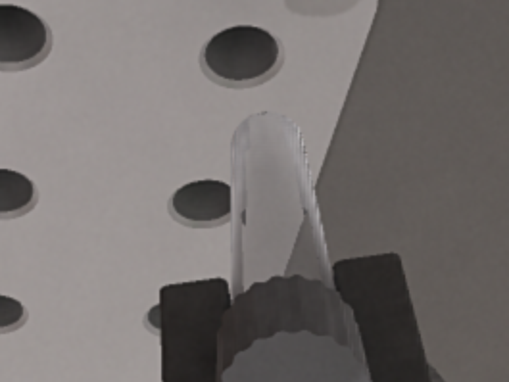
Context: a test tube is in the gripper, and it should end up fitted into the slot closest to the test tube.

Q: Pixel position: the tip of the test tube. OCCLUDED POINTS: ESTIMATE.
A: [267, 145]

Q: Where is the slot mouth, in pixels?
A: [242, 57]

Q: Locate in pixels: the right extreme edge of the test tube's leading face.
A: [300, 140]

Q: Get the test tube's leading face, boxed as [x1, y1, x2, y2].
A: [234, 113, 300, 176]

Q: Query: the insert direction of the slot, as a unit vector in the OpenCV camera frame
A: [-0.13, -0.74, 0.66]

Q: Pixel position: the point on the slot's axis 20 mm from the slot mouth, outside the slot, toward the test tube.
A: [254, 145]

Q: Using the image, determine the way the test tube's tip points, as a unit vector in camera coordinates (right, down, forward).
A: [-0.06, -0.31, 0.95]

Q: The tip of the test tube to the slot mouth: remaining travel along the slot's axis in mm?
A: 19 mm

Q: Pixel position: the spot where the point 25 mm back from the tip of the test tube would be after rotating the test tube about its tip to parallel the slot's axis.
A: [286, 273]

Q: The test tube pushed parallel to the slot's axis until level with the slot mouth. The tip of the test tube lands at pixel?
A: [255, 62]

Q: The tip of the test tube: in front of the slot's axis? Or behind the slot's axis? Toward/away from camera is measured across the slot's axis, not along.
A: behind

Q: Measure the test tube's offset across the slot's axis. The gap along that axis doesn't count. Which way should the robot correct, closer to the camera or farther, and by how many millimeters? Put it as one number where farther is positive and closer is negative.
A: -2 mm

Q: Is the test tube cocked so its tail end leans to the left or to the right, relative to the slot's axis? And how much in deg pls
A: 1° left

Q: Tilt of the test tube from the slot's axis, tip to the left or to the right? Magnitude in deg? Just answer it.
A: 1° right

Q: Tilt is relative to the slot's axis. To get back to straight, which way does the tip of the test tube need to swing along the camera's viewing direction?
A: Toward the camera

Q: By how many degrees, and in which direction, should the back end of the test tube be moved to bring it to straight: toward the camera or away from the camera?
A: 30°, away from the camera

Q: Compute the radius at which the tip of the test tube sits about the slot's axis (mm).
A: 3
